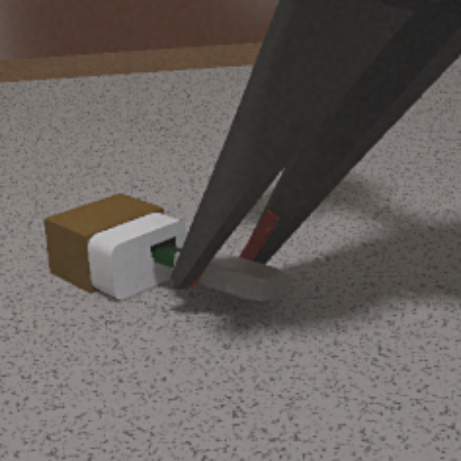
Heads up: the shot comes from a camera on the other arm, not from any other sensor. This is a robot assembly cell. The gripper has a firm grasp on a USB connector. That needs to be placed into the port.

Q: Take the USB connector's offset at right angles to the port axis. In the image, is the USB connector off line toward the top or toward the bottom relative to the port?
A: Toward the bottom
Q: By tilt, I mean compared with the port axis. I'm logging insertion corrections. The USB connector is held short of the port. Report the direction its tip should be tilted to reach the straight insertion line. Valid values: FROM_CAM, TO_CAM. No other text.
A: FROM_CAM
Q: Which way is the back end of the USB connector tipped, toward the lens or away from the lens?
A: Away from the lens
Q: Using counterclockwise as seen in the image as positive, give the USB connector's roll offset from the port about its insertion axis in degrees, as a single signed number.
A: -14
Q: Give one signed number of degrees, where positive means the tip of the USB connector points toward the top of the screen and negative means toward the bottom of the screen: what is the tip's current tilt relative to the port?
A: -4
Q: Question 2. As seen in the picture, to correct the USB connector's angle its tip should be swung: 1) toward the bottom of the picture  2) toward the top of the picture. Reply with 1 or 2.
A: 2
